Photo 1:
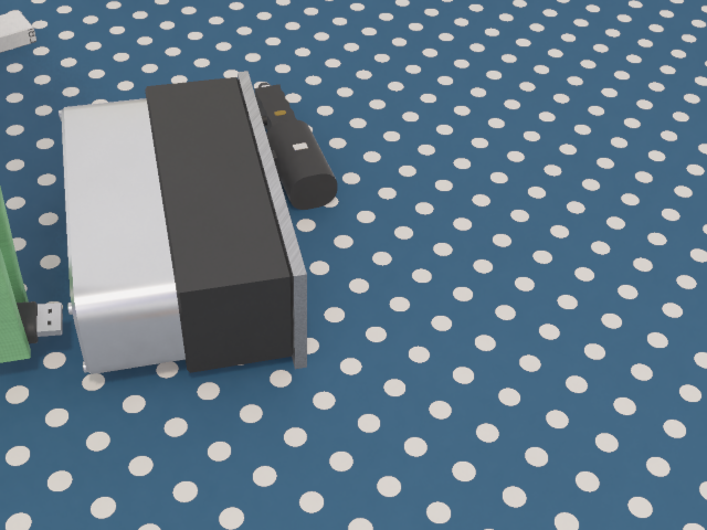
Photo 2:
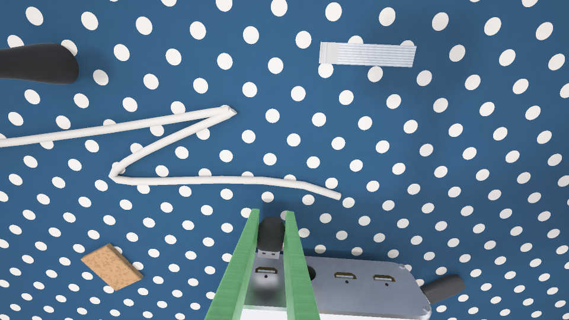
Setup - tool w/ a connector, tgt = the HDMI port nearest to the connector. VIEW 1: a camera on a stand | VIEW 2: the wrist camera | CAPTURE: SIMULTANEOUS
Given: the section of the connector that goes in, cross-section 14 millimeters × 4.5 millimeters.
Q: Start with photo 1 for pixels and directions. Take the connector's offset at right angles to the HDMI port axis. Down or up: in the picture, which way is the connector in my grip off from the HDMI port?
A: down
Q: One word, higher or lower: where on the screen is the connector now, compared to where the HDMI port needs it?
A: lower
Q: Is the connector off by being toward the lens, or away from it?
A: Away from the lens, 3.9 mm.
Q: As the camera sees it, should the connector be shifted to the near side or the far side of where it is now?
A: the near side
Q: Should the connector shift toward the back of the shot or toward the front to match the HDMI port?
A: Toward the front
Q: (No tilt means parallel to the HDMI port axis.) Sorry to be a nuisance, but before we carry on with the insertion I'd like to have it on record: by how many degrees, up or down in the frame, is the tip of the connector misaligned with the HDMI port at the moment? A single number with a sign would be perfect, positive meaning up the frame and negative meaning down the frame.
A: -5°
